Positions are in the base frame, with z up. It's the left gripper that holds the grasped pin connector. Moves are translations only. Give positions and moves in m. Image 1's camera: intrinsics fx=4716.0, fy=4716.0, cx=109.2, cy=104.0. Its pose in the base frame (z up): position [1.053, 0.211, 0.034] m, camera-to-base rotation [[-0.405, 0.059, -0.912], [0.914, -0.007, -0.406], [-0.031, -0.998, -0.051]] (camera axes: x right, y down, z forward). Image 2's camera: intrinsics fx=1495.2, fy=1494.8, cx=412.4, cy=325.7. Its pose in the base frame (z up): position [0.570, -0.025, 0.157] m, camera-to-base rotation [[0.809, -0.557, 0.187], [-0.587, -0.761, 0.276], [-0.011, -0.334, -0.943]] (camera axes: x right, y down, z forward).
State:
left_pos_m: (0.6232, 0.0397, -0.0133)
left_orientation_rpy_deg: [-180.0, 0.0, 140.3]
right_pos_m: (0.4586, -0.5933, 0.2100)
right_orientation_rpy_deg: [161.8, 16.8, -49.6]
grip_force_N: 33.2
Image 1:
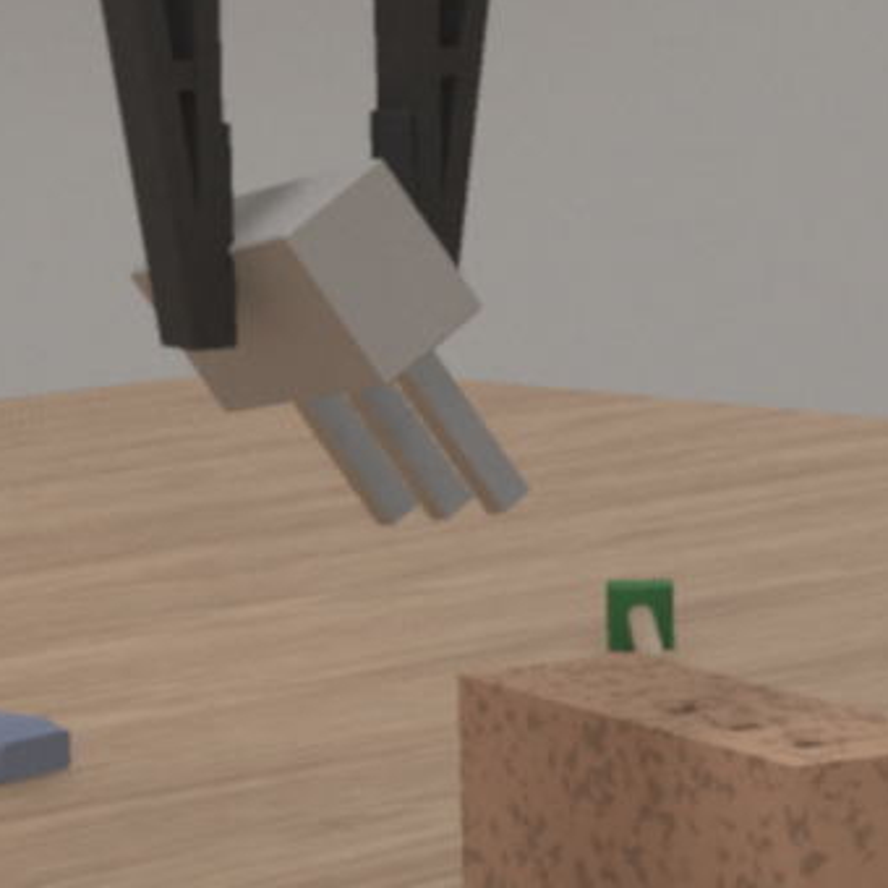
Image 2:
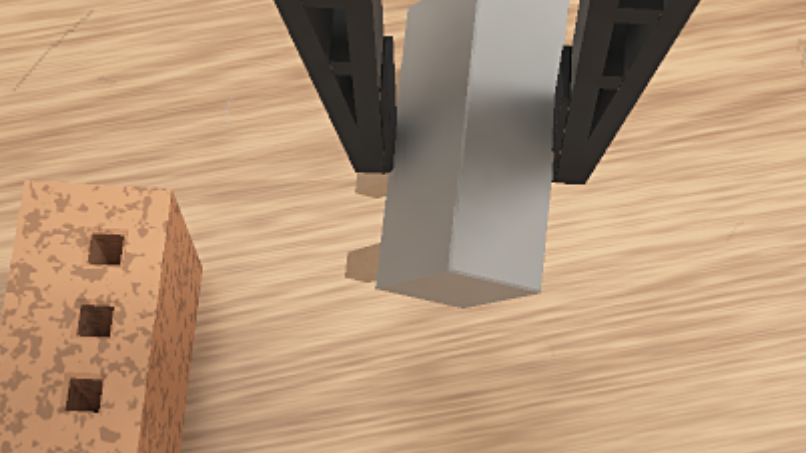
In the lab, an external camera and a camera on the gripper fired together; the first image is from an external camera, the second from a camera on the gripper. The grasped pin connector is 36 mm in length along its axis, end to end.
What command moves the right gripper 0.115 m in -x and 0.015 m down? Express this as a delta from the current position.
(-0.1150, 0.0000, -0.0150)
